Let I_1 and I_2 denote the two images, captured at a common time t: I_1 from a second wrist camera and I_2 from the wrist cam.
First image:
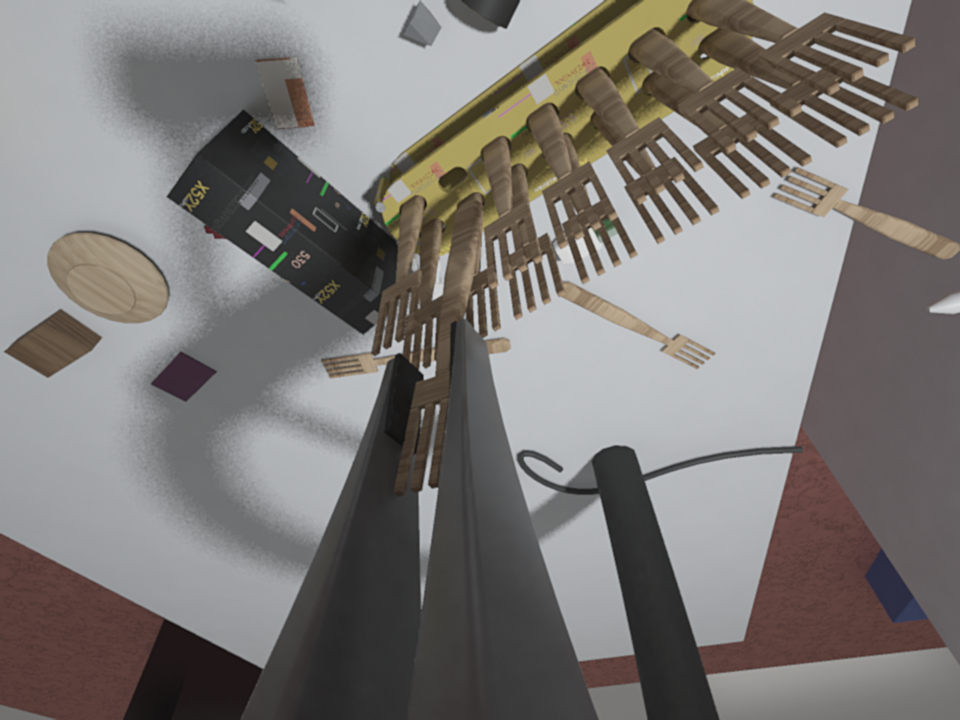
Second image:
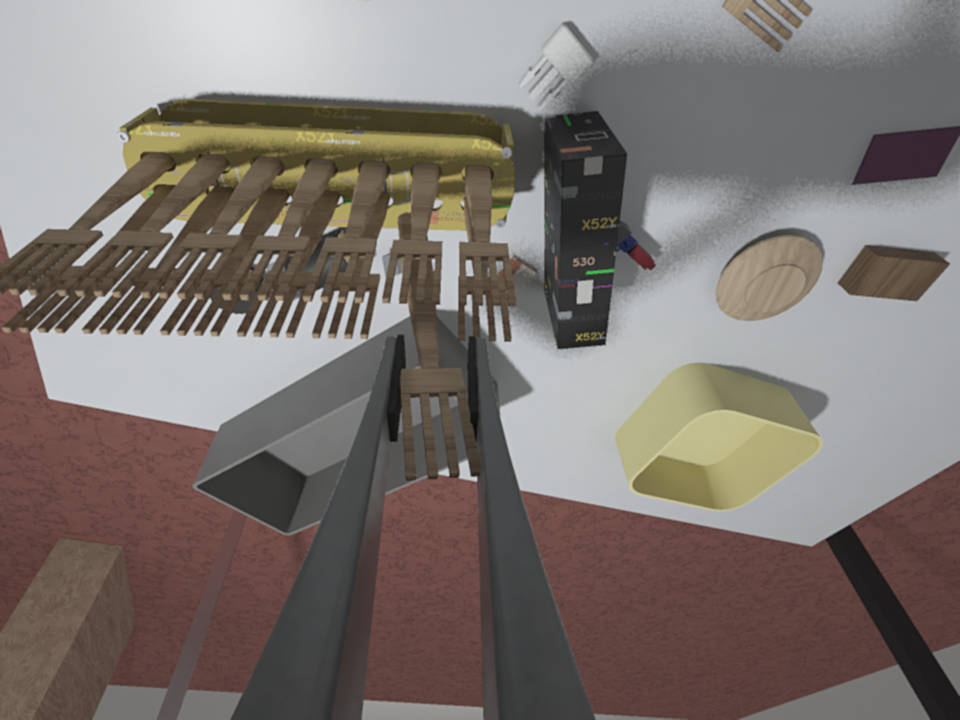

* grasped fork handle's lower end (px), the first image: (470, 205)
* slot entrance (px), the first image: (452, 179)
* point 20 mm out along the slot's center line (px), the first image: (452, 197)
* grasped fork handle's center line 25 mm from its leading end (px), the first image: (465, 236)
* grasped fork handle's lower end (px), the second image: (410, 216)
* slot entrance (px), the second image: (426, 202)
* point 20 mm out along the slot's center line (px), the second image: (424, 221)
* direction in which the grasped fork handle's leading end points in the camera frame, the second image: [-0.16, -0.67, 0.72]
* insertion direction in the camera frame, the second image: [-0.03, -0.68, 0.73]
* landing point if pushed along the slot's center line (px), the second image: (414, 191)
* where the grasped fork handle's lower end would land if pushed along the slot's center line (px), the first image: (469, 181)
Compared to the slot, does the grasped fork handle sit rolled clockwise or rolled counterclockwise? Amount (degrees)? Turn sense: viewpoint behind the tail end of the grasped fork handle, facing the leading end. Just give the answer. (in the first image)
clockwise, 4°
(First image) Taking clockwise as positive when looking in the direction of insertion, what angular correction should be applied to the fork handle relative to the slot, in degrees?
-4°
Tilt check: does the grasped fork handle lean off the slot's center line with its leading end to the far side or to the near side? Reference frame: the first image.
near side
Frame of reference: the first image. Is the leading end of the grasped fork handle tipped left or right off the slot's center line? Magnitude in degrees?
right, 6°
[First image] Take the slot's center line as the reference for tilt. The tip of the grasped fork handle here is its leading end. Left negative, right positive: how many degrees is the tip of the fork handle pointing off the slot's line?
6°
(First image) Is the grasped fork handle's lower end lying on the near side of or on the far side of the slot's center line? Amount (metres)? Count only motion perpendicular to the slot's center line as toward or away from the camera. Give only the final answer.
far side, 0.0010 m
